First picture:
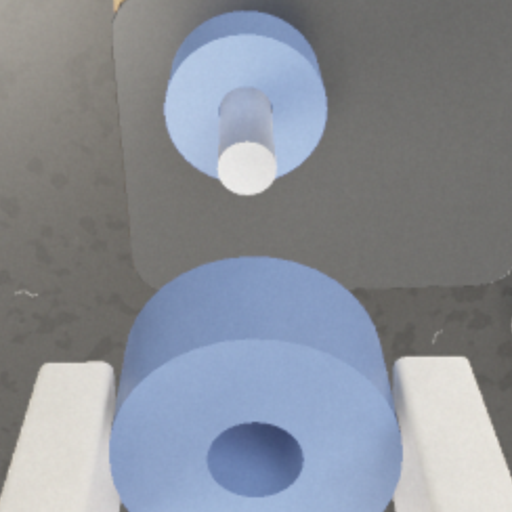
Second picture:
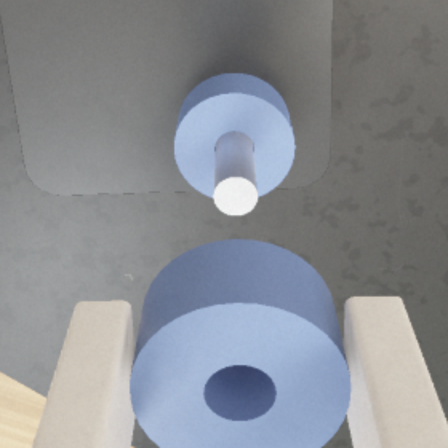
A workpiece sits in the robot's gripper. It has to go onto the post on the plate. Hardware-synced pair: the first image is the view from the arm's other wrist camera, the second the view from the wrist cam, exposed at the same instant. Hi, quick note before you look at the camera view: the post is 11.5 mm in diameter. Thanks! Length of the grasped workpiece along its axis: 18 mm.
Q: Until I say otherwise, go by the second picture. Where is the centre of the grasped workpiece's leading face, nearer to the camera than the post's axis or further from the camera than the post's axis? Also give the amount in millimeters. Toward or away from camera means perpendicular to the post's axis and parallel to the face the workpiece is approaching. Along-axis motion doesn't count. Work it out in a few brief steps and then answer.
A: The second picture: leading end at (238, 320), post at (235, 196)
The first picture: leading end at (252, 365), post at (247, 168)
Let g be the gap along the axis, d the offset away from the second picture's camera, and s the offset to the right in the second picture
s ≈ -0.2 mm
In the second picture it looks 22.9 mm out along the axis: 0.51 g + 0.86 d = 22.9
In the first picture it looks 27.7 mm out along the axis: 0.46 g - 0.89 d = 27.7
Solving: g = 52.0 mm, d = -4.2 mm
Answer: 4.2 mm nearer
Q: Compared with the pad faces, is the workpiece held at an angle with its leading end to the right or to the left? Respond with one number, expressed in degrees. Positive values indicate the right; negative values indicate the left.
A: 0
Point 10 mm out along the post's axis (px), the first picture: (247, 193)
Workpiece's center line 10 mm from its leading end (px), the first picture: (254, 416)
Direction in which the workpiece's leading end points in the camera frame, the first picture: [0.02, -0.36, 0.93]
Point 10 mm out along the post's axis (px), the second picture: (236, 217)
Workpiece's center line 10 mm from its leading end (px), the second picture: (239, 359)
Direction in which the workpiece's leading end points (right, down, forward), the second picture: [0.02, -0.35, 0.94]
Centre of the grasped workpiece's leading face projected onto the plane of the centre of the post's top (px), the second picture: (234, 182)
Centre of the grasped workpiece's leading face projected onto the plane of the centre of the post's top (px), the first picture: (248, 187)
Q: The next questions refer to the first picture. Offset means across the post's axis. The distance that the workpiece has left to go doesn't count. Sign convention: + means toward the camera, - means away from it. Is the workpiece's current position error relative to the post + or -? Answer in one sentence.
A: The error is -.
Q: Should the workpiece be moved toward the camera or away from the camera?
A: toward the camera
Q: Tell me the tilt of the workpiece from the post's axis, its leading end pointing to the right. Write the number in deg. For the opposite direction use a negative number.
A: 0
